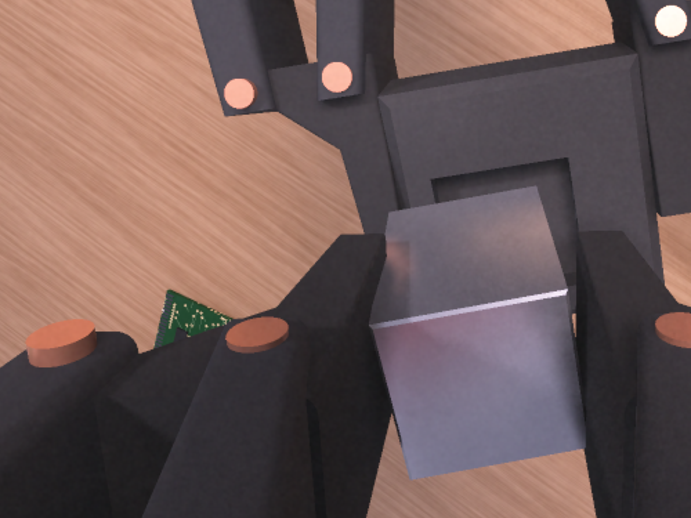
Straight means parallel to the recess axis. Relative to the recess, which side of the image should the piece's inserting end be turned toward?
Right
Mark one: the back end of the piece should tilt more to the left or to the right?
left
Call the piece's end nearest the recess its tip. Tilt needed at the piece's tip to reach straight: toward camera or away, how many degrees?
Away, 4°
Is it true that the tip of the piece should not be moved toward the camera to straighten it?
Yes
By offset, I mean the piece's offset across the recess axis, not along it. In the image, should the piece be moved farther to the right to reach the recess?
Yes
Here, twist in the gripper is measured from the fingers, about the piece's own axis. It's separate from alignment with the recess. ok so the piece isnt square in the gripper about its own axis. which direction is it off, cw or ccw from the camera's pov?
ccw
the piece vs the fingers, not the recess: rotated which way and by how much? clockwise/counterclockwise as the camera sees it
counterclockwise, 9°
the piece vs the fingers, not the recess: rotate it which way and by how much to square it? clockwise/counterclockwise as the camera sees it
clockwise, 9°
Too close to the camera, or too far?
Too close.
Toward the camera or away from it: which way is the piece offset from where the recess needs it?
Toward
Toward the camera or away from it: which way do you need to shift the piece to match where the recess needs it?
Away
